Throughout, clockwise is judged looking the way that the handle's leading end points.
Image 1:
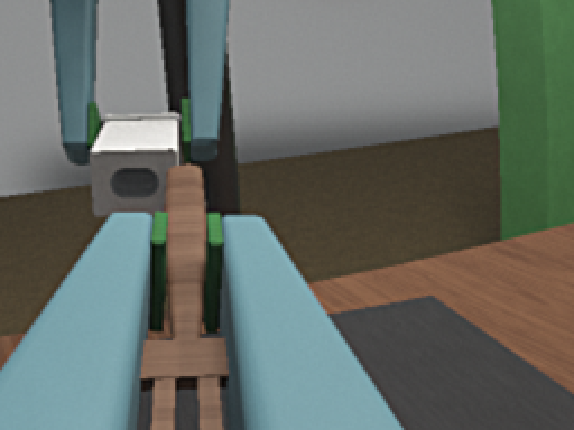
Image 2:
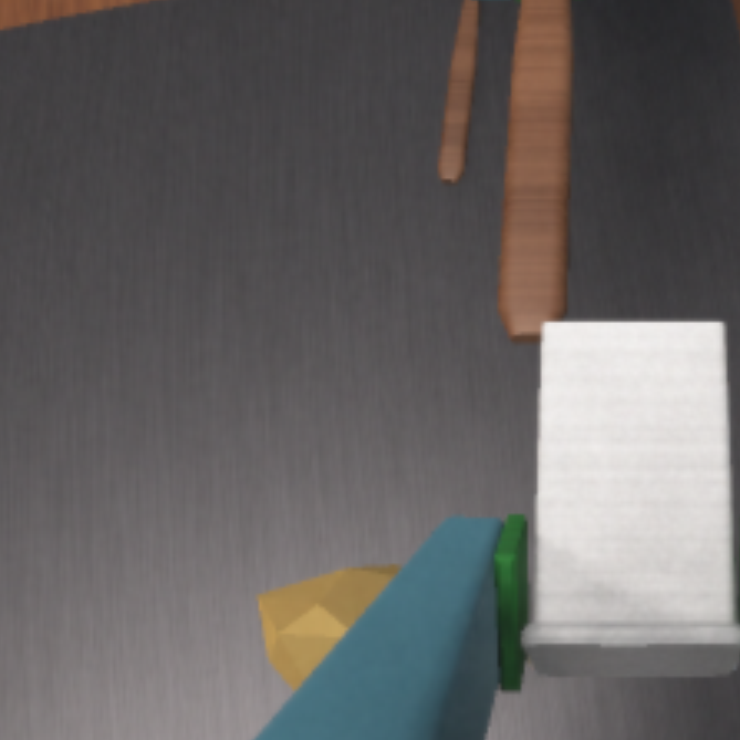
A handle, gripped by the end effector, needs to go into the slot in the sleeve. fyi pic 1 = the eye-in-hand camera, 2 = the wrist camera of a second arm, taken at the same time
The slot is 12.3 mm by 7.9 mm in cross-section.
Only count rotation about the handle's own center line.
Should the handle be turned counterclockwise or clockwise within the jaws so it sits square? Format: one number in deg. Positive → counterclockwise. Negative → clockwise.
-4
